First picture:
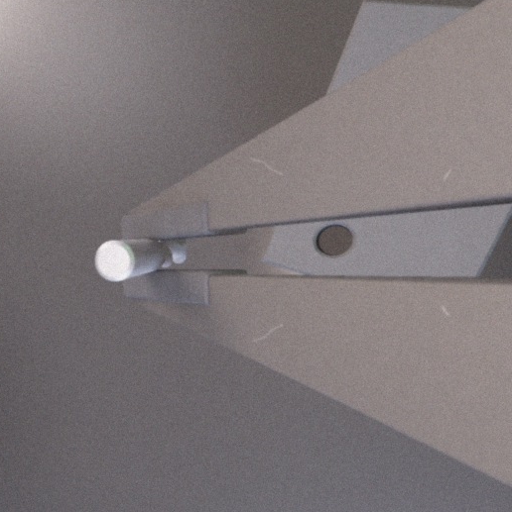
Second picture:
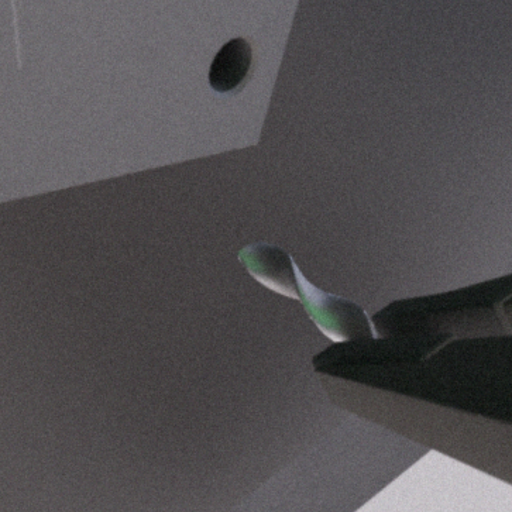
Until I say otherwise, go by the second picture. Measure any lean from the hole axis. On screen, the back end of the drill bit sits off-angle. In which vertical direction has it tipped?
Up
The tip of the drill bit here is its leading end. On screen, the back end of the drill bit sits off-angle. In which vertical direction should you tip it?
Down
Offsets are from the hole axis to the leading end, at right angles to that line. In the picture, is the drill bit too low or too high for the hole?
It's too low in the picture.
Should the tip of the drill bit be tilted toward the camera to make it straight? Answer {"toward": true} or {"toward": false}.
{"toward": true}
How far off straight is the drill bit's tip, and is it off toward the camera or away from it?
3°, away from the camera
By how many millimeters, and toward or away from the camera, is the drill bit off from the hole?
33.3 mm away from the camera.
